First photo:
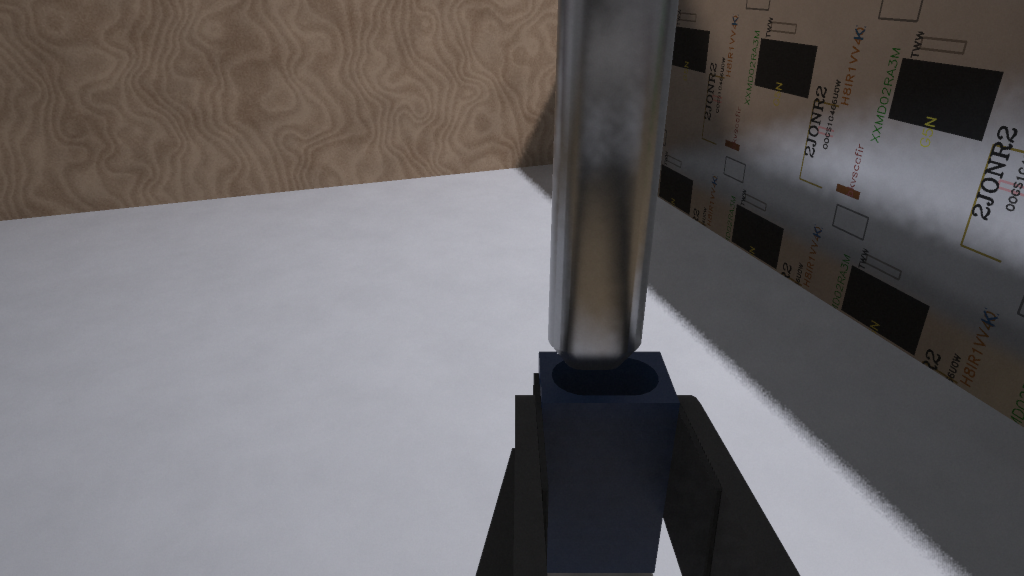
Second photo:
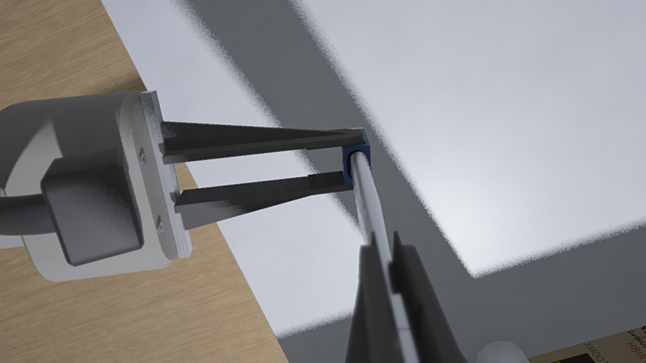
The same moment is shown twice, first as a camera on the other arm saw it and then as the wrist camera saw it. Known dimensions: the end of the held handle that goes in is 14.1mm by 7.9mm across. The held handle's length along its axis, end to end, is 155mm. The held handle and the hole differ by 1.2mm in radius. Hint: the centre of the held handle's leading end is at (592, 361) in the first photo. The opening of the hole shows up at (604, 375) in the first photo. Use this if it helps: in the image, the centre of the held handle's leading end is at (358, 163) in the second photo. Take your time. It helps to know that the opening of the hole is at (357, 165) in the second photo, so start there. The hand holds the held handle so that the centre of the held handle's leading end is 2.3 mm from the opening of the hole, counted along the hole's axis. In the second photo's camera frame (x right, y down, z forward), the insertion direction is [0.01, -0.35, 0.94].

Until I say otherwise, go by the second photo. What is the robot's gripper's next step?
Move the held handle 1.8 mm further from the camera. Then guide it straight in.
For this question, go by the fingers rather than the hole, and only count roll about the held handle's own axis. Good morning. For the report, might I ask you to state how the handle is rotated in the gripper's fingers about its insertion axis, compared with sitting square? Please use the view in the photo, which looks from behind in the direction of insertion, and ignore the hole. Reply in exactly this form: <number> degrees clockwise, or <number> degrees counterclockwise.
4.2 degrees counterclockwise
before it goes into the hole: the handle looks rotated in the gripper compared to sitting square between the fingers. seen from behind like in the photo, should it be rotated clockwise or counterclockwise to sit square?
clockwise
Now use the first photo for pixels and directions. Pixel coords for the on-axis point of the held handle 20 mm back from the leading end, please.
(601, 241)
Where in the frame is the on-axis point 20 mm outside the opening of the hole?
(614, 257)
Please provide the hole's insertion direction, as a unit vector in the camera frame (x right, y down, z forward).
[0.00, 0.89, 0.45]
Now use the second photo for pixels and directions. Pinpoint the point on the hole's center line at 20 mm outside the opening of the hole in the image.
(360, 179)
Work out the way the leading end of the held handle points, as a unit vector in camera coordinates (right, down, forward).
[0.01, -0.35, 0.94]
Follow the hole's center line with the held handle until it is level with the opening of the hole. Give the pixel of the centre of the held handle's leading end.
(358, 161)
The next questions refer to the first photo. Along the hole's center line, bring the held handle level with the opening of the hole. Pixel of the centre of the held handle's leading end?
(591, 373)
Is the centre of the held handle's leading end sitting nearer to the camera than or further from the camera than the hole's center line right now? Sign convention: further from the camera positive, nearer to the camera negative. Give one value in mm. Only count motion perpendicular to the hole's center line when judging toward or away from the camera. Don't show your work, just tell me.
0.2
